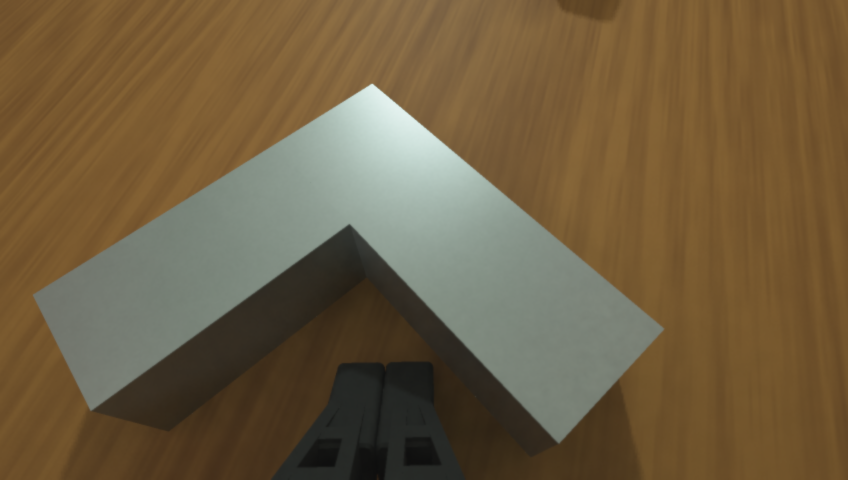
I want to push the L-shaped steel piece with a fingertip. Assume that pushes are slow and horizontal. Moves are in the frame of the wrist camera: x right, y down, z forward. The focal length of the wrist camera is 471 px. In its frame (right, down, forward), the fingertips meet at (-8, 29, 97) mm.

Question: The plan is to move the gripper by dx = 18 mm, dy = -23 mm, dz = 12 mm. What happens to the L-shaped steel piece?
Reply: It slides, and turns counterclockwise by about 30° (seen from above).
